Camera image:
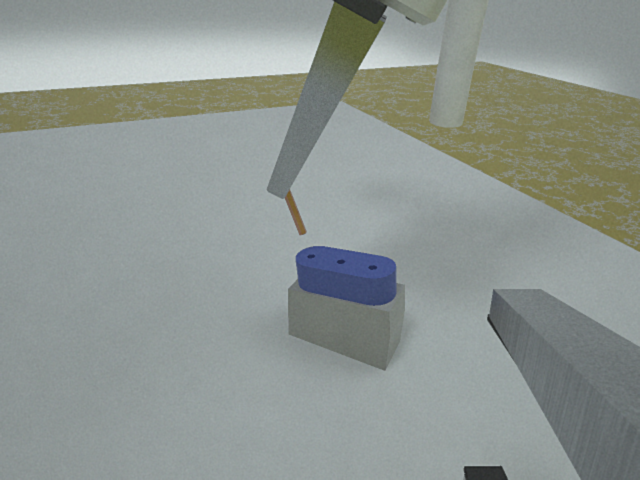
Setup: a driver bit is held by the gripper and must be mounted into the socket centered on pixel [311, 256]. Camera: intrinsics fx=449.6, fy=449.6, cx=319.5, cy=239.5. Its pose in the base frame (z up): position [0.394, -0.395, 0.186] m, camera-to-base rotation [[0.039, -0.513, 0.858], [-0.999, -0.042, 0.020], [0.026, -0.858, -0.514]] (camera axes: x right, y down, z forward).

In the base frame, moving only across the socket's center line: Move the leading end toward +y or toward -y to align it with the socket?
-y
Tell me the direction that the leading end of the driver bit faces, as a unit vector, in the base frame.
[-0.22, -0.38, -0.90]
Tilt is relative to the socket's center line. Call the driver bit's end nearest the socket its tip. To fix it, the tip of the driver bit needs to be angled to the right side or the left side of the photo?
It needs to be angled to the left side.
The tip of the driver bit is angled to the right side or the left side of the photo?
It is angled to the right side.
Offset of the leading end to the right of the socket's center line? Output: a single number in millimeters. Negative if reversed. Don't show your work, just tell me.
-3.0
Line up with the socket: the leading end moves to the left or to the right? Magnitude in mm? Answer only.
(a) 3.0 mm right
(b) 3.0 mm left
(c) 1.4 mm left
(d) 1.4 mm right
a
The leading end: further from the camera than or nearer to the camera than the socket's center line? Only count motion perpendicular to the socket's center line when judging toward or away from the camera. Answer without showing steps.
Further
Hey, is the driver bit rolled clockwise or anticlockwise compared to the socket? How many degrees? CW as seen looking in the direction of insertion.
Can't tell exactly from this view: somewhere between 5° anticlockwise and 61° anticlockwise. A closer look or another angle would help.
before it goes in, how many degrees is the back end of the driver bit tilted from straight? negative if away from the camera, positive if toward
-12°
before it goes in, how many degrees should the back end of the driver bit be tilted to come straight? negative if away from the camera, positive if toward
+12°
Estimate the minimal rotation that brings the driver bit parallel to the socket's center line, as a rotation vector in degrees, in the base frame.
[16, -10, 0]
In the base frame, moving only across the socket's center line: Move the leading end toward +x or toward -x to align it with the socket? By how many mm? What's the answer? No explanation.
6.2 mm -x
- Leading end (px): (303, 233)
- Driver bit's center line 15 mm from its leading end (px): (293, 208)
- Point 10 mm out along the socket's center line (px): (309, 240)
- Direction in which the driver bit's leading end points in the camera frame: [0.35, 0.90, 0.27]
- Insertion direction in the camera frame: [0.08, 0.88, 0.46]
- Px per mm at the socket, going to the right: 1.8
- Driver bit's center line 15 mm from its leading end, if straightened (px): (300, 209)
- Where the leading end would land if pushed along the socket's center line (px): (305, 251)
